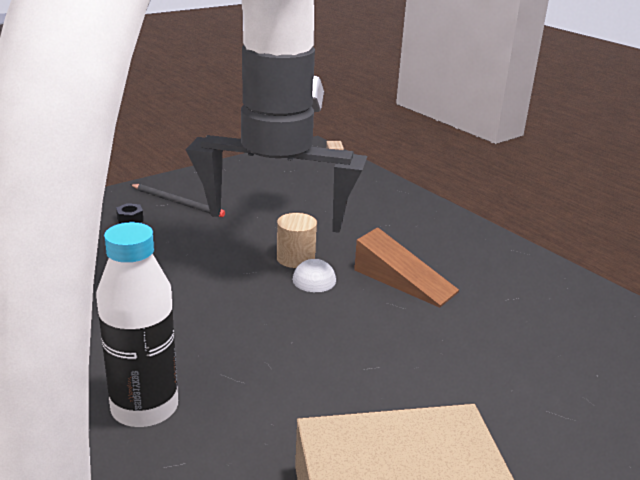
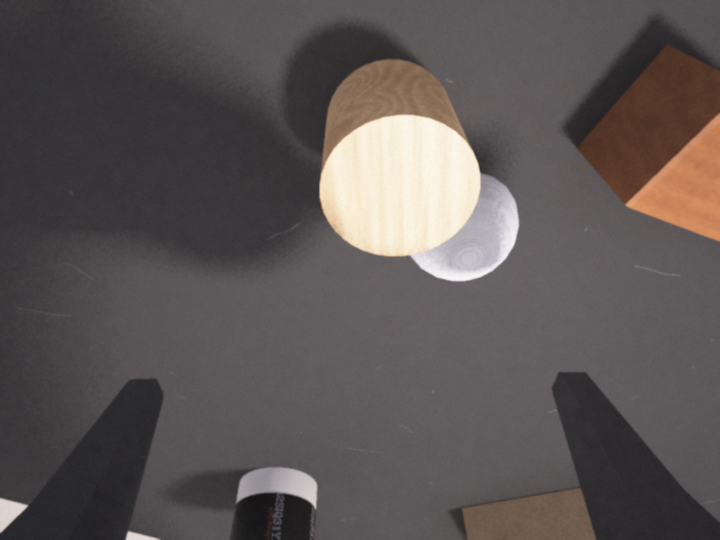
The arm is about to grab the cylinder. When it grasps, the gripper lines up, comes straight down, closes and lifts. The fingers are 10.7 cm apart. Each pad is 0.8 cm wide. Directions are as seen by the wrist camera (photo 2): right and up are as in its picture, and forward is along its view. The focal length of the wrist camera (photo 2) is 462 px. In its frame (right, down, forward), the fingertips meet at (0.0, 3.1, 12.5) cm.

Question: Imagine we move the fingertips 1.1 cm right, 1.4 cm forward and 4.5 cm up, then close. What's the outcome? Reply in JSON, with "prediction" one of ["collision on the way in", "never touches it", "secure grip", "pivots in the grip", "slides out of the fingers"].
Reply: {"prediction": "slides out of the fingers"}

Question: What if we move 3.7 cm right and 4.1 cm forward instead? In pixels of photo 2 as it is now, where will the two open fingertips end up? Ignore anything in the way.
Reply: (312, 357) and (609, 352)

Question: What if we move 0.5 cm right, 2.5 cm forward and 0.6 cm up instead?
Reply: (208, 347) and (537, 342)

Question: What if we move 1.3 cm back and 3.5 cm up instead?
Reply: (137, 255) and (577, 248)

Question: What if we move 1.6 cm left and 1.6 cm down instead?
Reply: (100, 444) and (495, 437)

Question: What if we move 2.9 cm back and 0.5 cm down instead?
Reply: (99, 446) and (613, 437)

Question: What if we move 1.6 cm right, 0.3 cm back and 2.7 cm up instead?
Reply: (218, 287) and (621, 281)
